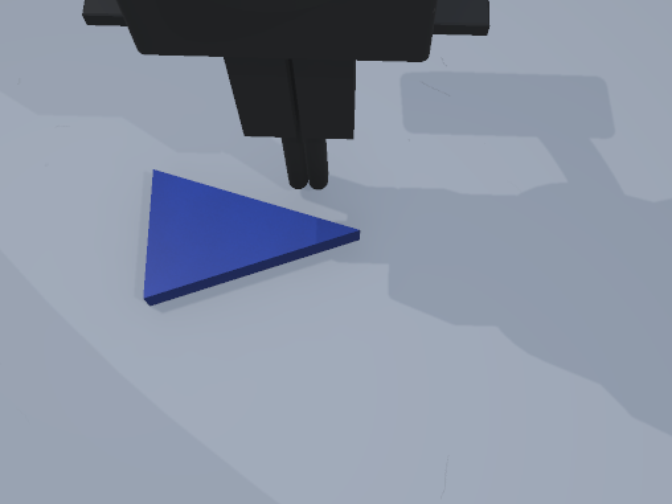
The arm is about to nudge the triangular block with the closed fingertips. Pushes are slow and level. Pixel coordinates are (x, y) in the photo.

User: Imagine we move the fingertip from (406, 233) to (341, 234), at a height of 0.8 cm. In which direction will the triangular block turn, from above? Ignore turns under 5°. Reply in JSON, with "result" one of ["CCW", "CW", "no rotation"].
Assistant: {"result": "no rotation"}
